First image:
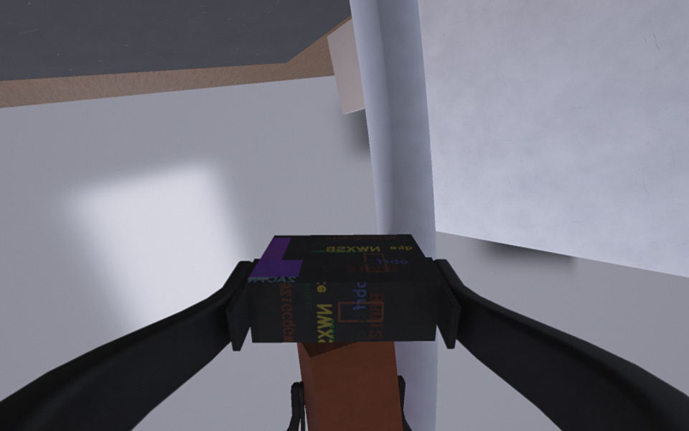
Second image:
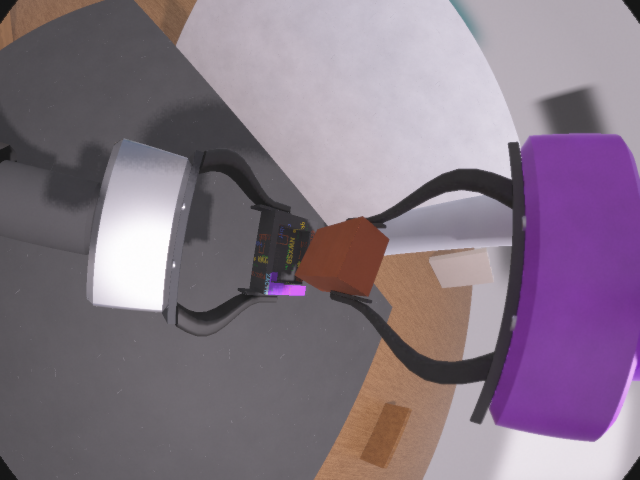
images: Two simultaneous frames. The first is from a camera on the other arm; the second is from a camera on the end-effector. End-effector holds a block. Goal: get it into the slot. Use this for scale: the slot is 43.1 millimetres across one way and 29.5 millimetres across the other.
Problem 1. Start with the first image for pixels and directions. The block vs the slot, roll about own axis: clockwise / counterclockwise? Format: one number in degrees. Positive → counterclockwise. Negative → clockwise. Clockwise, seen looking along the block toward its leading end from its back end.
-23
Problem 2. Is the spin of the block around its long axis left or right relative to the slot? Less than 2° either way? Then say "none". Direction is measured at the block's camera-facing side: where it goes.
Right
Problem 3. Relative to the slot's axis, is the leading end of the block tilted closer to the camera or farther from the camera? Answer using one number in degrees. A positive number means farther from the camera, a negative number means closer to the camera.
12
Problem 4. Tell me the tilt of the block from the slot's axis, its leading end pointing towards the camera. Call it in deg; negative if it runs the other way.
-12
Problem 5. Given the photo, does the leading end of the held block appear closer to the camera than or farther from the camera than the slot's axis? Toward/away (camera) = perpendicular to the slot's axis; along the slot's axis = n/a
Farther
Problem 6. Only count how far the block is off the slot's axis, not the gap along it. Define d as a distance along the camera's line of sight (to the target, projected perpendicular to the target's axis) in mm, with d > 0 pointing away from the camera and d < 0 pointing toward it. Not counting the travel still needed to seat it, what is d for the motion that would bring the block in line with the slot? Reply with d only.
-11
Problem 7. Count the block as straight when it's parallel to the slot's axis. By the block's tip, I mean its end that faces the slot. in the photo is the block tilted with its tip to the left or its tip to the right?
left
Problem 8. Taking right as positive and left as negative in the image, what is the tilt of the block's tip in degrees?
-6°
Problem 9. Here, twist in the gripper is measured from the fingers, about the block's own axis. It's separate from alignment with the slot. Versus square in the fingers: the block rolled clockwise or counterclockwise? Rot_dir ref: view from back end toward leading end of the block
Clockwise
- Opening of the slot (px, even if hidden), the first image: [342, 307]
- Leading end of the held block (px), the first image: [342, 331]
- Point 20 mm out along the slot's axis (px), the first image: [343, 348]
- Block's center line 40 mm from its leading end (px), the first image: [352, 413]
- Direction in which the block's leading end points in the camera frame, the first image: [-0.11, -0.99, -0.08]
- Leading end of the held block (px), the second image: [319, 260]
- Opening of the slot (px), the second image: [291, 255]
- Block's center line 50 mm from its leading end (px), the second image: [365, 256]
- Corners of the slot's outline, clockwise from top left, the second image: [279, 224], [309, 231], [302, 284], [270, 282]
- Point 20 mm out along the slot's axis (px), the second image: [307, 258]
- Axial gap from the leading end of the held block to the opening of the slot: 20 mm
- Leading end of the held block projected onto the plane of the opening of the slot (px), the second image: [302, 257]
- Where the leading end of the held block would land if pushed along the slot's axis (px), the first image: [342, 292]
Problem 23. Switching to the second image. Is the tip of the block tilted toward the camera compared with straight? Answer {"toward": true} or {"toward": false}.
{"toward": false}
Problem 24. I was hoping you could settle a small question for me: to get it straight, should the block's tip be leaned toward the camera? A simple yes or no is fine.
Yes
